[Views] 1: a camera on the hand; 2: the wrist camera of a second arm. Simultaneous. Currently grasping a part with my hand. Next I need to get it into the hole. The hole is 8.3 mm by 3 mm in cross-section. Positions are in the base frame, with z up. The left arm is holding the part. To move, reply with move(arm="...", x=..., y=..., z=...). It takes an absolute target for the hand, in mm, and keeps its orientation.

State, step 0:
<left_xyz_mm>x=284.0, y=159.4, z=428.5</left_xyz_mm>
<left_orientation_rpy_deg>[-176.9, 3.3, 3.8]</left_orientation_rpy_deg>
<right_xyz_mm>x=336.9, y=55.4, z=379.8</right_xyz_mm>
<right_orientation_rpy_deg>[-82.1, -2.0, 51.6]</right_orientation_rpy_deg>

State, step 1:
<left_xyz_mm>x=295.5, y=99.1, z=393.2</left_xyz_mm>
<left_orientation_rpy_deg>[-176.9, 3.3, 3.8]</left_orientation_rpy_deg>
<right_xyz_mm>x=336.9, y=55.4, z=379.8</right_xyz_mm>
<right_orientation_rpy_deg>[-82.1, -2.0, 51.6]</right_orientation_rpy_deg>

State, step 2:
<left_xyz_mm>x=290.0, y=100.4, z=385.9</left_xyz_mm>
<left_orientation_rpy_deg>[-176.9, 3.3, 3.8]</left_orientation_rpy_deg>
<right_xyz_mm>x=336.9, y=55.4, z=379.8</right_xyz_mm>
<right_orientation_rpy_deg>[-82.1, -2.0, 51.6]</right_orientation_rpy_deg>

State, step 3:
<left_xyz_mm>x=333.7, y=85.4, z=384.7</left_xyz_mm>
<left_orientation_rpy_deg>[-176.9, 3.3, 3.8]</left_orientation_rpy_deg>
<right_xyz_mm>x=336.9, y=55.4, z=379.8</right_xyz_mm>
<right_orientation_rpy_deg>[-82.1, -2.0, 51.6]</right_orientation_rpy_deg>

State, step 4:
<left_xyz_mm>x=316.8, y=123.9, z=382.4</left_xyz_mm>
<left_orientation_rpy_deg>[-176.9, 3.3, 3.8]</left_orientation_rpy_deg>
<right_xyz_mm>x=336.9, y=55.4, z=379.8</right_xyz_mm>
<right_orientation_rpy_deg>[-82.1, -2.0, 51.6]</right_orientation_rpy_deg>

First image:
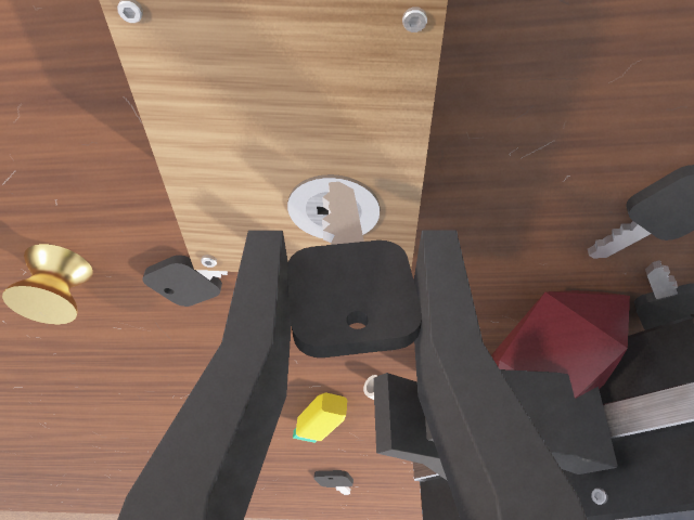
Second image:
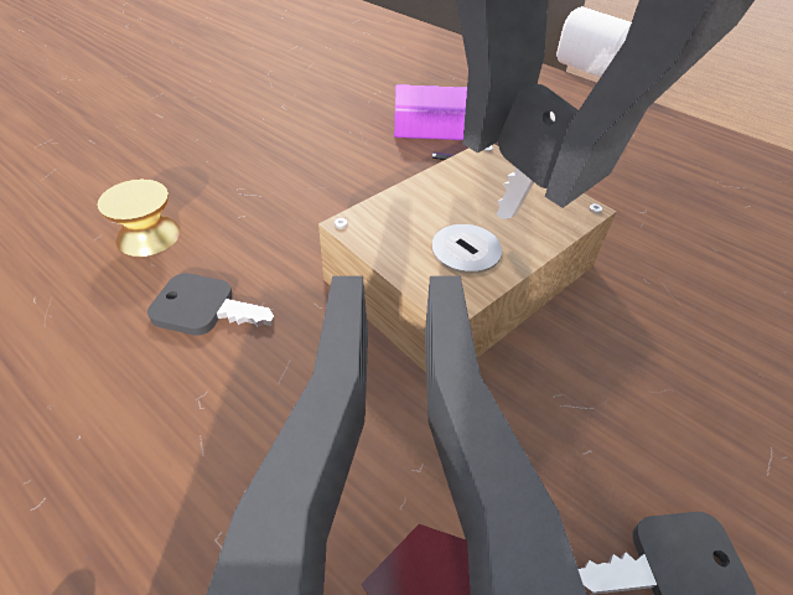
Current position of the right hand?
x=336.9, y=55.4, z=379.8
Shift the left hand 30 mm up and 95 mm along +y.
move(arm="left", x=316.8, y=218.9, z=412.4)
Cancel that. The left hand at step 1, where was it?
x=295.5, y=99.1, z=393.2
